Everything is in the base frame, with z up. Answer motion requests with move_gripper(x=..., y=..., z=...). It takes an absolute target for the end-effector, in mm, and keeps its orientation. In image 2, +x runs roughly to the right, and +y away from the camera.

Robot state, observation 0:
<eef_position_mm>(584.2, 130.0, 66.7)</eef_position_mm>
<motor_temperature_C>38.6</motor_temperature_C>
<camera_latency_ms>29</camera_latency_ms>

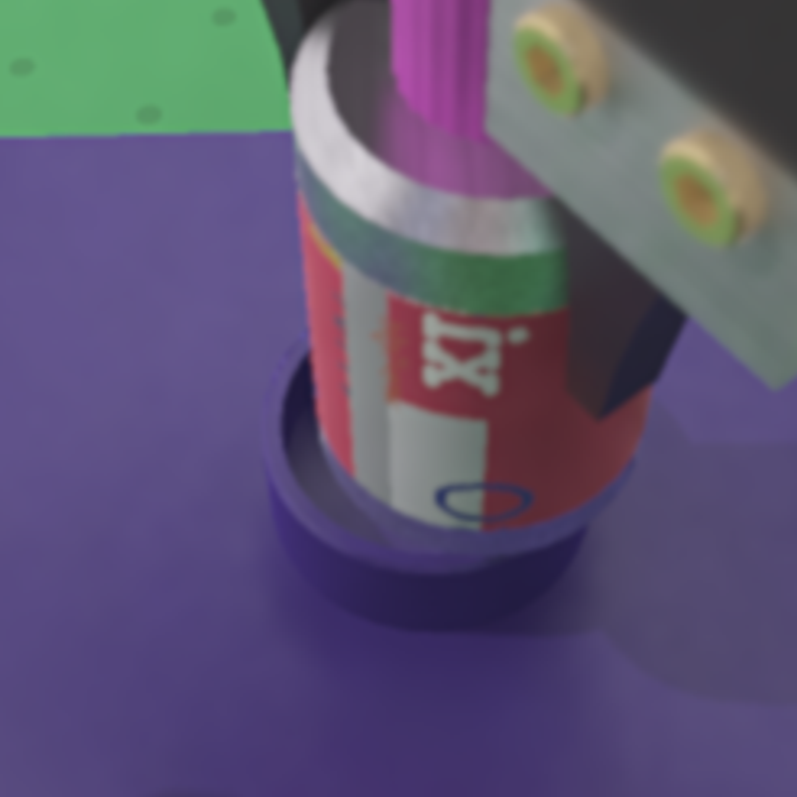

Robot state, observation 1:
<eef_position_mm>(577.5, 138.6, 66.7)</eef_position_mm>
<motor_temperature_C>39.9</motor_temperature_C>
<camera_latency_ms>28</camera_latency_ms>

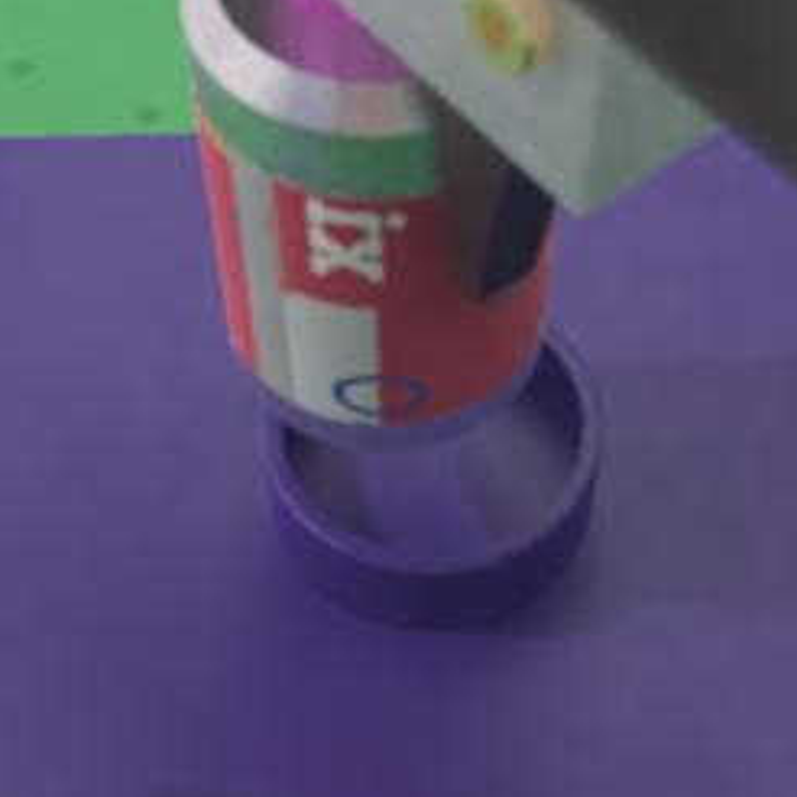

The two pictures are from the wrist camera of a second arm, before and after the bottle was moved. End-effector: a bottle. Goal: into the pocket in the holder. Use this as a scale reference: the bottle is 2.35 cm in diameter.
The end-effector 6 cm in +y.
move_gripper(x=577.5, y=198.6, z=66.7)
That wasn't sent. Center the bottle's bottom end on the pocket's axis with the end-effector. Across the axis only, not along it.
move_gripper(x=580.9, y=137.3, z=66.7)
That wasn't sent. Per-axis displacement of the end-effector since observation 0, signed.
(-6.7, 8.6, 0.0)
